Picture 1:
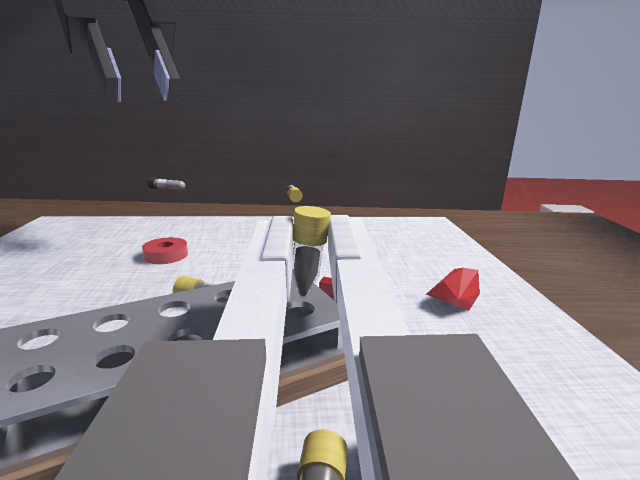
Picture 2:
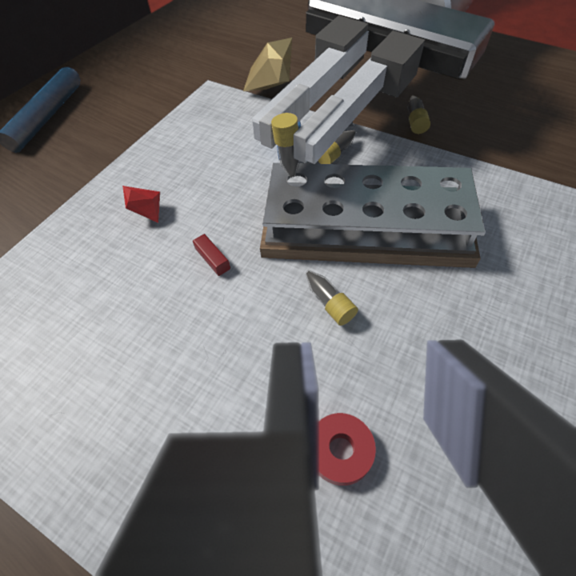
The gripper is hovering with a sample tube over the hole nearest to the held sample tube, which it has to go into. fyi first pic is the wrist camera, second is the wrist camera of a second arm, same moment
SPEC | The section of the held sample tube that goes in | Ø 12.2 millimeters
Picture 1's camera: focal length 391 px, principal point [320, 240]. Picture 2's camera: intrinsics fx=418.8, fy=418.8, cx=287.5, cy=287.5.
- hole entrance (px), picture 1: [299, 308]
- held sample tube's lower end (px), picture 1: [302, 296]
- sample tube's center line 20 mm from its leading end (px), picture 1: [307, 254]
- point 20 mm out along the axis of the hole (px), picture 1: [300, 266]
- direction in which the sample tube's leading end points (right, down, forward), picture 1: [-0.12, 0.93, 0.35]
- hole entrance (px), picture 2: [296, 179]
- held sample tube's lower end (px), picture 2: [292, 176]
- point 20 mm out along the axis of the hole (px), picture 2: [295, 153]
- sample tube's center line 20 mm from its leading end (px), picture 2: [288, 149]
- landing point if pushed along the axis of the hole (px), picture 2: [292, 181]
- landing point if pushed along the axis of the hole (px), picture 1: [302, 304]
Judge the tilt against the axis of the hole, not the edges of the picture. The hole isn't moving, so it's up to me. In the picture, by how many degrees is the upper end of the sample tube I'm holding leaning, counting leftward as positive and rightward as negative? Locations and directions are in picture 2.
4°
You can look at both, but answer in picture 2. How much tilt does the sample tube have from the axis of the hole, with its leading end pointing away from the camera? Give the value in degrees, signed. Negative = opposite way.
-3
